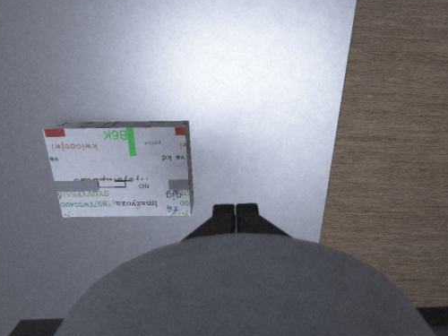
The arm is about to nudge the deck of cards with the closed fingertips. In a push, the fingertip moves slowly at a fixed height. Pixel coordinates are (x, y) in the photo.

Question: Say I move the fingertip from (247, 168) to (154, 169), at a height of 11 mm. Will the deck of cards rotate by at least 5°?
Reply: No.
